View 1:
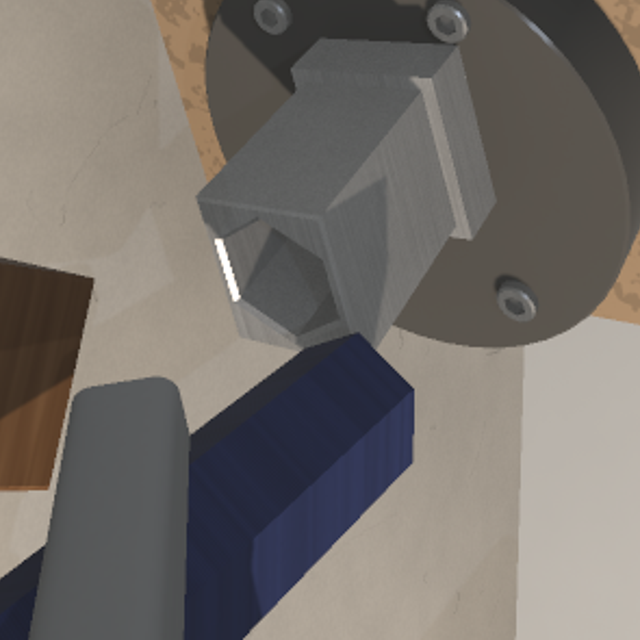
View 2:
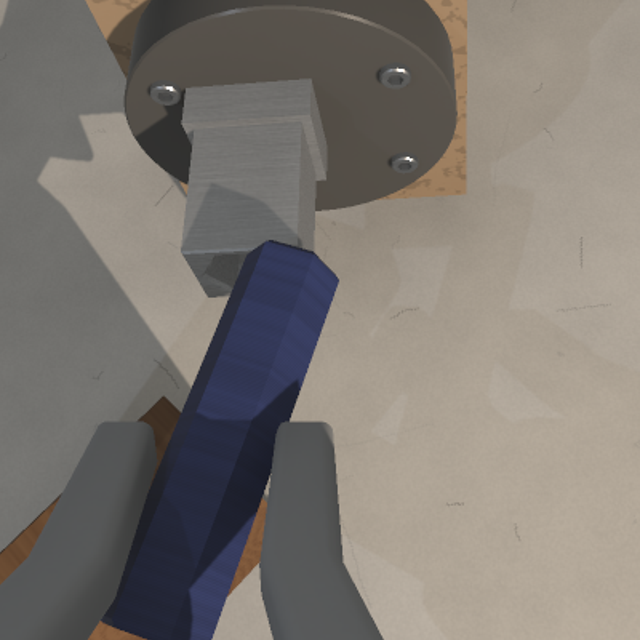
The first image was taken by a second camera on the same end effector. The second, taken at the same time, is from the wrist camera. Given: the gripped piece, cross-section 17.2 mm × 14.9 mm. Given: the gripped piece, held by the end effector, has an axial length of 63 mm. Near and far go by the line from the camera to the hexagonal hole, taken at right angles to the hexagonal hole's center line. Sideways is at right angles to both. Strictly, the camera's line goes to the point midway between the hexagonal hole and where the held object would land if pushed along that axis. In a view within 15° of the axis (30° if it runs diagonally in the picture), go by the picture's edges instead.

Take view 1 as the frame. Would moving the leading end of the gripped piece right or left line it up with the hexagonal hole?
Left

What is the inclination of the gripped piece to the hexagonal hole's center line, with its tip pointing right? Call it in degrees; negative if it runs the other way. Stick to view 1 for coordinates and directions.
11

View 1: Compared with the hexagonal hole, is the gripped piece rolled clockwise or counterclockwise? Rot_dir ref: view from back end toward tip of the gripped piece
Clockwise

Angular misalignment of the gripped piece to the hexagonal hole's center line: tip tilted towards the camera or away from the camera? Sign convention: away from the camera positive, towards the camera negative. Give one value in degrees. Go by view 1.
14
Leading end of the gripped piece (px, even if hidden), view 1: (361, 399)
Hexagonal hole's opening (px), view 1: (276, 282)
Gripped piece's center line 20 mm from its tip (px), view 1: (263, 486)
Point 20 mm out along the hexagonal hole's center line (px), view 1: (183, 400)
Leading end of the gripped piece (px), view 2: (294, 262)
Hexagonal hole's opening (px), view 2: (249, 274)
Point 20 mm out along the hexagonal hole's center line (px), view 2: (243, 372)
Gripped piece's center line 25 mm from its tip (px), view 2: (244, 393)
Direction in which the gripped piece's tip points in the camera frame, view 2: [0.30, -0.85, 0.44]
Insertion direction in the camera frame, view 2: [0.00, -0.87, 0.49]
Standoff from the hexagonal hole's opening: 4.3 mm
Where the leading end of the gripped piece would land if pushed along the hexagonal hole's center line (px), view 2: (295, 241)
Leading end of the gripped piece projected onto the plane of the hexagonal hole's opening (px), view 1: (378, 373)
